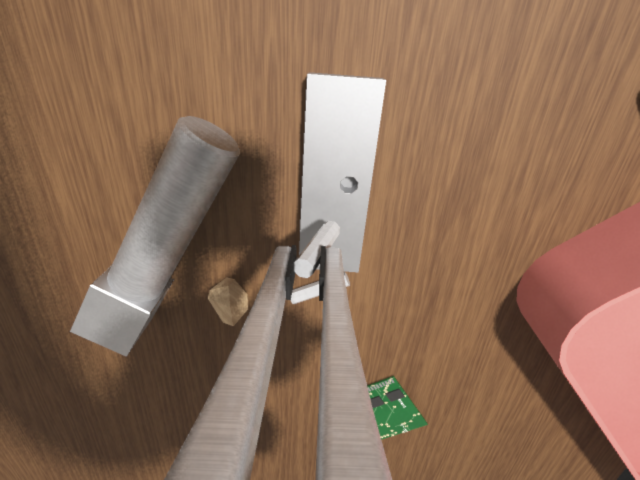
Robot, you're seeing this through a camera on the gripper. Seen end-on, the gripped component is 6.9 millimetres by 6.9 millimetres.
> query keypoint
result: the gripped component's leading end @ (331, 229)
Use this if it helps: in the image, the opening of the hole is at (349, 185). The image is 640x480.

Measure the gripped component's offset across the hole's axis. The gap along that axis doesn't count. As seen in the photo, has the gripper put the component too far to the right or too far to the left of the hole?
It has put it too far to the left.
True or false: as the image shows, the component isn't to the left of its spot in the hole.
False
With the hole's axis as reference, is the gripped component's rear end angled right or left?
left
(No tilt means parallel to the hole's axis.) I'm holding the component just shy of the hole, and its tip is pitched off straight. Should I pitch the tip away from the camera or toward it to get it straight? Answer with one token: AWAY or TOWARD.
TOWARD
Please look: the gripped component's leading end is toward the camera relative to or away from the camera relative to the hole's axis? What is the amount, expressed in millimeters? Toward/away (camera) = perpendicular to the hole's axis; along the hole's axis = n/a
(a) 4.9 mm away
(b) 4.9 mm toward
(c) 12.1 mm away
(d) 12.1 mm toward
c
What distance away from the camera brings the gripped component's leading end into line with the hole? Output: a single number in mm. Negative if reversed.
-12.1
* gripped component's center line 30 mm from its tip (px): (304, 265)
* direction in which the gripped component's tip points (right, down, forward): [0.32, -0.43, 0.84]
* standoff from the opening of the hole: 16.8 mm
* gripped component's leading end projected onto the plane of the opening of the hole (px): (331, 212)
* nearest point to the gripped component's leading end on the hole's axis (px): (350, 200)
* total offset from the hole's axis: 14.6 mm
